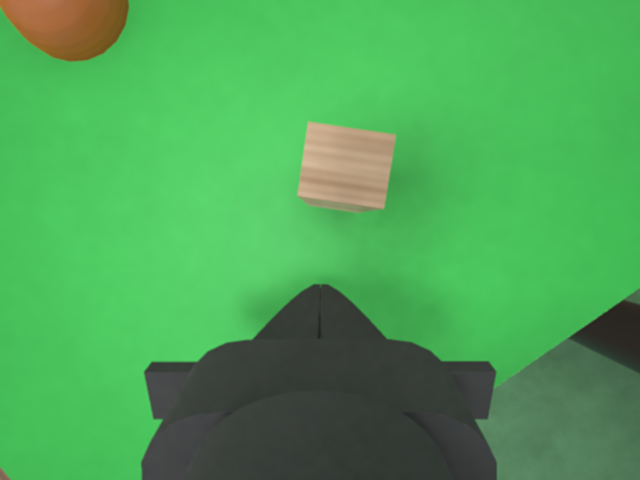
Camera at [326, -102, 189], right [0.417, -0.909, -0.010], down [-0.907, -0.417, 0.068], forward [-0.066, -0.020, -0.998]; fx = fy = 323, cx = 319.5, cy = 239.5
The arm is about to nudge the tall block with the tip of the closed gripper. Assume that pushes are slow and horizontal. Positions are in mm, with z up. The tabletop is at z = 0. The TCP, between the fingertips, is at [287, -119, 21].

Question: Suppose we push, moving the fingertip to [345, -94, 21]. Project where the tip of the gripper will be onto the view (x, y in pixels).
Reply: [324, 177]

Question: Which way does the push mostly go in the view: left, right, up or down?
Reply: up

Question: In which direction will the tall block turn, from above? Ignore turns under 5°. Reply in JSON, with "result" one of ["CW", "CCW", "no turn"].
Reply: {"result": "CW"}

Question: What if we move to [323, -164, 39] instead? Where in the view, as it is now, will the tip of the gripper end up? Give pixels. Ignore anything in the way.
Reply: [440, 277]

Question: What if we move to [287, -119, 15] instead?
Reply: [320, 294]

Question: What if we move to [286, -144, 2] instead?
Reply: [358, 309]

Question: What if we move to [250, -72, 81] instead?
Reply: [151, 380]
